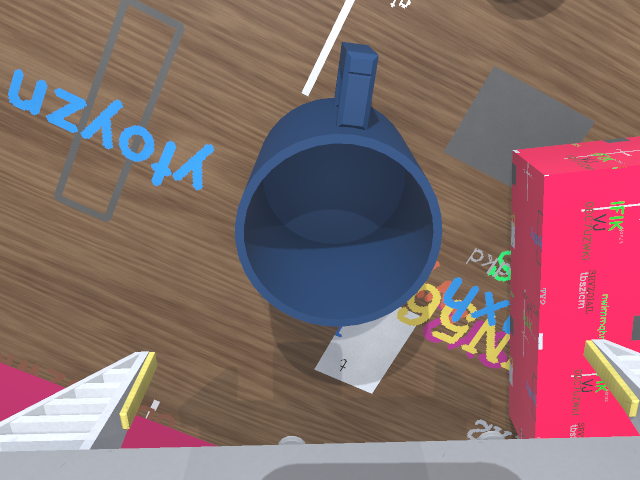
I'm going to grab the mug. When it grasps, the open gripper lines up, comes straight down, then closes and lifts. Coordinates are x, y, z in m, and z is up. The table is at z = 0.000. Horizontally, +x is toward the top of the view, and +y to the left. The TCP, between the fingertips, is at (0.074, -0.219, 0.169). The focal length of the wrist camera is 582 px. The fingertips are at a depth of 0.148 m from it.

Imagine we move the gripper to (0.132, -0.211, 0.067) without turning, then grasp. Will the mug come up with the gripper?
Yes.

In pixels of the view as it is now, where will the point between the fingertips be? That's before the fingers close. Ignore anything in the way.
(333, 74)

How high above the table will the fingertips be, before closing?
0.067 m

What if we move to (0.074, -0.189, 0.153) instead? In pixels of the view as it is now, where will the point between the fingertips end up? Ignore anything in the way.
(259, 322)

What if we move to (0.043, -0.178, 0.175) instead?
(215, 466)
